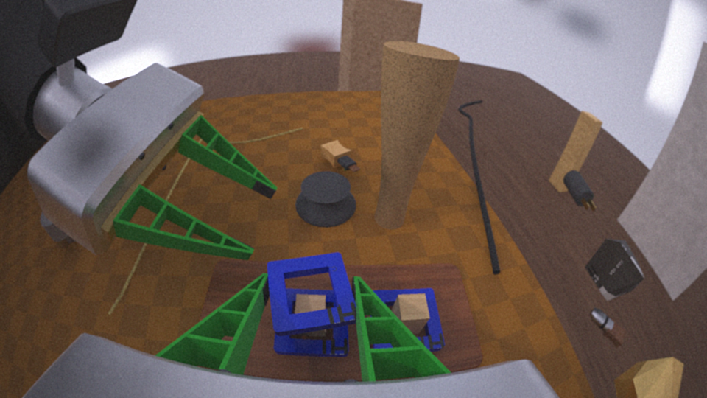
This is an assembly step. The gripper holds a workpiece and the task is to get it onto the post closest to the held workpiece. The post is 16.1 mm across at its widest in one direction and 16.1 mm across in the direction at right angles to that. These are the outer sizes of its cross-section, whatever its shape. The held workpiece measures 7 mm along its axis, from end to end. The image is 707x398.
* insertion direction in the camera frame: [-0.07, 0.75, 0.66]

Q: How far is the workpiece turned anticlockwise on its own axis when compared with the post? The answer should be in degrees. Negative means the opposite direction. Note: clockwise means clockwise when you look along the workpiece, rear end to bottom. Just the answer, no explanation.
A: 13

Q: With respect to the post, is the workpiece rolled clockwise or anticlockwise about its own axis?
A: anticlockwise
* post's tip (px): (310, 307)
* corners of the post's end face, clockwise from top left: (296, 294), (325, 295), (324, 321), (294, 320)
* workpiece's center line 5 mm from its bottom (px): (309, 290)

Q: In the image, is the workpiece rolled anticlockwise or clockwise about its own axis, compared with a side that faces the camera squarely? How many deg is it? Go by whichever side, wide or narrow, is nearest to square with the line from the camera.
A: anticlockwise, 4°
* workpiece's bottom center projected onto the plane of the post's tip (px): (310, 298)

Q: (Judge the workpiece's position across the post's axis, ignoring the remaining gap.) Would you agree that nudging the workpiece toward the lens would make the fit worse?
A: No
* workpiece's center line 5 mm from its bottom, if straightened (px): (309, 290)

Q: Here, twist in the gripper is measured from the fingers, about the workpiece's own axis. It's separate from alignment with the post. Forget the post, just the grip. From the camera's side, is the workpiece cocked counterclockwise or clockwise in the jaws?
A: counterclockwise
